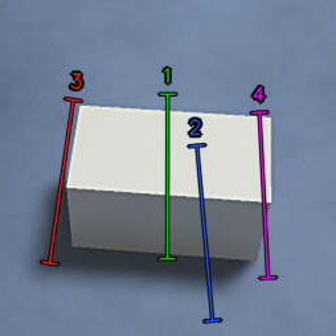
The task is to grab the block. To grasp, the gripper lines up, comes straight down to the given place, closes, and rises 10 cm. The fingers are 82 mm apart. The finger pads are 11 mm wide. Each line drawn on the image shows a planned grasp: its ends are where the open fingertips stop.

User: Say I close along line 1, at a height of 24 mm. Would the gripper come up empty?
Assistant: No.
